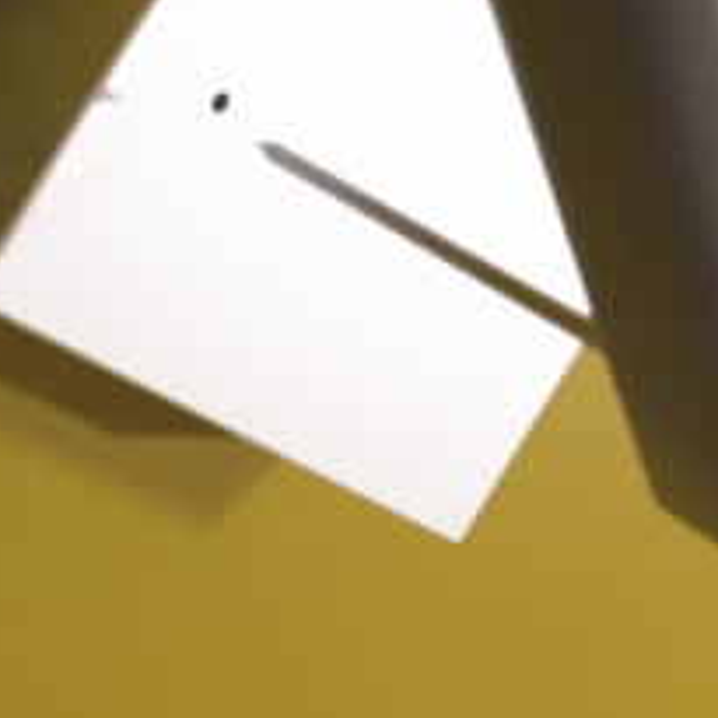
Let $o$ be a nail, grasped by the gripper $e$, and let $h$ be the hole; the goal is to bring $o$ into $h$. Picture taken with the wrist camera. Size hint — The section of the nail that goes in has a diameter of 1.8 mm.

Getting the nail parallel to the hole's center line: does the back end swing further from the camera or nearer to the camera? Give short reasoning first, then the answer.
If it were straight, the nail would be seen about 40° from end-on
It's seen about 36° from end-on
Its back end leans 40 - 36 = 4° nearer to the camera, so its tip points further from the camera
So: further
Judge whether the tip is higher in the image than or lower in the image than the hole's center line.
lower
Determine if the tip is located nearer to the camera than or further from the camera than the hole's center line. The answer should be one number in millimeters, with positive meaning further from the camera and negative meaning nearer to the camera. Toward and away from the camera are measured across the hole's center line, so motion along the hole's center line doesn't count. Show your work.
Tip at (255, 142), hole at (220, 102)
Gap along the axis ≈ 7.6 mm
Pushed straight in, it lands at (203, 113)
Its miss has a component of 9.4 px nearer to the camera
Scale that way ≈ 9.57 px/mm
Offset = 9.4 / 9.57 = 1.0 mm
So: -1.0
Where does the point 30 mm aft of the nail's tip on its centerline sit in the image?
(484, 271)
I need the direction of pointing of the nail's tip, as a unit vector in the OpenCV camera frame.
[-0.70, -0.44, 0.57]
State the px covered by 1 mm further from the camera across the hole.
9.5
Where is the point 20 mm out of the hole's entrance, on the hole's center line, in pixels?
(367, 181)
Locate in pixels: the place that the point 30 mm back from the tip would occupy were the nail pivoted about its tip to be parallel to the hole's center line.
(502, 279)
